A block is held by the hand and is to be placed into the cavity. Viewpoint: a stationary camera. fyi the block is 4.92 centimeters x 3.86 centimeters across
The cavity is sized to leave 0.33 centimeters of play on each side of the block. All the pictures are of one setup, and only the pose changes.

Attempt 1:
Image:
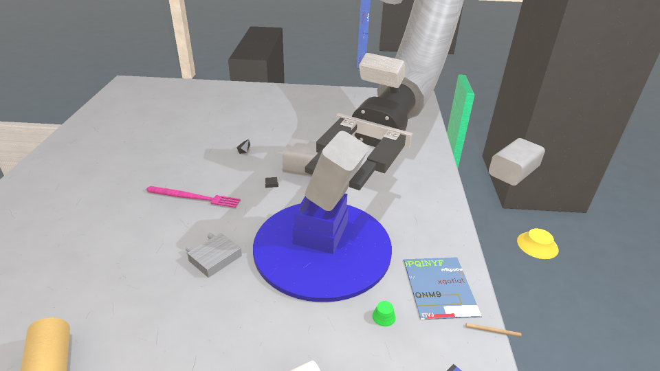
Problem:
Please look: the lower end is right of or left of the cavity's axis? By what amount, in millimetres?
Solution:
Right, 5.1 mm
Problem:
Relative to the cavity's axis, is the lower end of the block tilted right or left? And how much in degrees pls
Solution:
Left, 15°
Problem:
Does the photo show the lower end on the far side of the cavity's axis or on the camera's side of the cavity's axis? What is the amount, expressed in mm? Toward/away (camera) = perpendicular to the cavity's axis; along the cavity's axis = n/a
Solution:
Camera's side, 1.7 mm
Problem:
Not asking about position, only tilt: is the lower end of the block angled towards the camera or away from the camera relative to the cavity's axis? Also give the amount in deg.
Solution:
Away, 16°
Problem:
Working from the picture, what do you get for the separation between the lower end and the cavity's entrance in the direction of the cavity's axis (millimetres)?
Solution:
19.8 mm

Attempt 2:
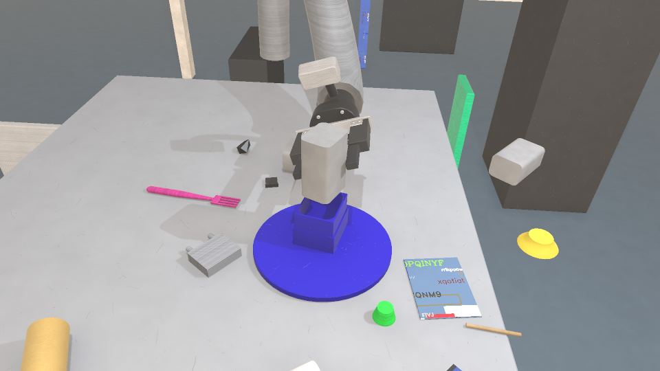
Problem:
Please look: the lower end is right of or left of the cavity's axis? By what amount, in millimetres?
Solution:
Right, 2.1 mm
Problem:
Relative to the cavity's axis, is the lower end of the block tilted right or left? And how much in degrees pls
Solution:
0°
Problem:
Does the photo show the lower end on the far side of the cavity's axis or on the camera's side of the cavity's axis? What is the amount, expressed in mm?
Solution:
Far side, 3.8 mm
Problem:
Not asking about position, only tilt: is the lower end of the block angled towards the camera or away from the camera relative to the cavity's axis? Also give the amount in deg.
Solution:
0°
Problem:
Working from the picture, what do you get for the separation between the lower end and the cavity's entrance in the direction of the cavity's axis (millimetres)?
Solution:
18.1 mm

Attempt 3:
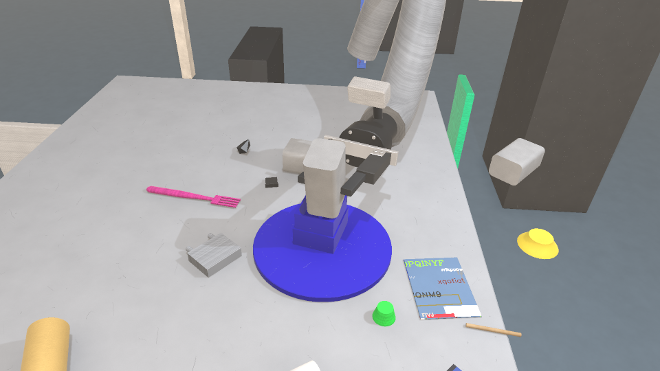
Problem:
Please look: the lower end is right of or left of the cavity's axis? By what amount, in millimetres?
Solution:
Right, 6.0 mm
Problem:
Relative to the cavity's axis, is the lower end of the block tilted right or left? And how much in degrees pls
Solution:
Right, 3°
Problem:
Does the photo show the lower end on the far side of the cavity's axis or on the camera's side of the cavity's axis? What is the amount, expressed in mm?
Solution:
Camera's side, 4.8 mm
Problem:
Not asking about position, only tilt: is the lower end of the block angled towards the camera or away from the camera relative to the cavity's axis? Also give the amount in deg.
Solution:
Away, 9°
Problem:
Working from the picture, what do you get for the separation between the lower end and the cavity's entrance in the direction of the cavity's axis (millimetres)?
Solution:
6.8 mm
